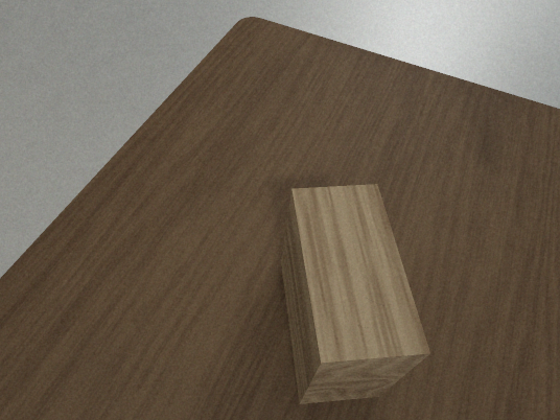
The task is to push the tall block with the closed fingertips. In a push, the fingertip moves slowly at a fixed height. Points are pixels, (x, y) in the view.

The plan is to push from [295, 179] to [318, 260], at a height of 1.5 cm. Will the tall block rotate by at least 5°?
No.
